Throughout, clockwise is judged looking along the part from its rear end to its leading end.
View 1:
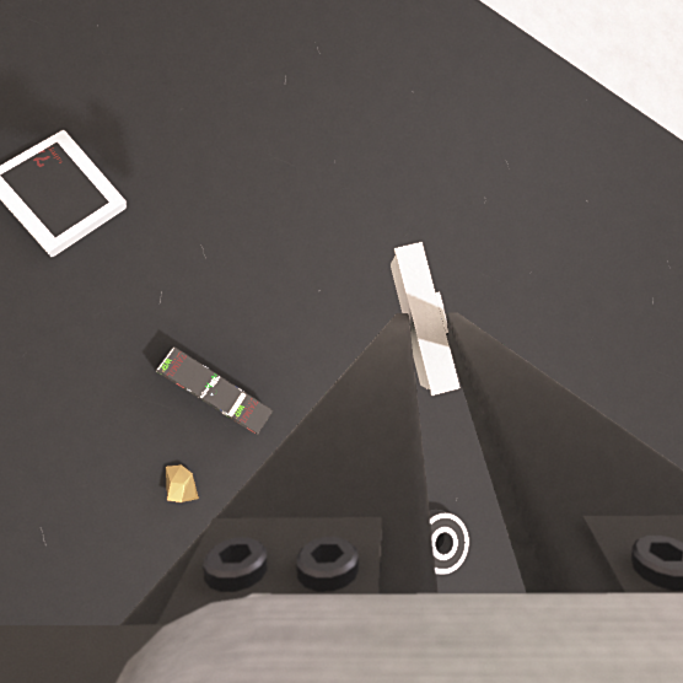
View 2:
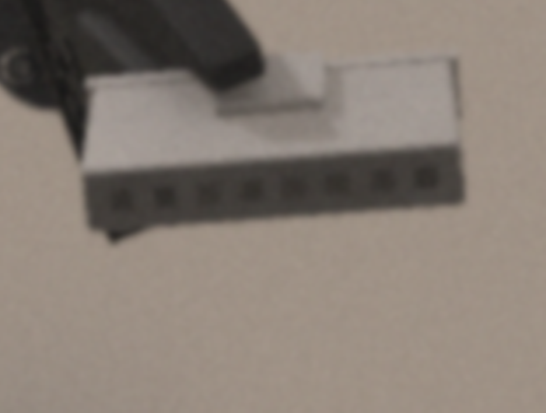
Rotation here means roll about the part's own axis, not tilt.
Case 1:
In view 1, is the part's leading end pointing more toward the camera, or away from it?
away
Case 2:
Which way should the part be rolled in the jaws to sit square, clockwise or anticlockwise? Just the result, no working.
clockwise
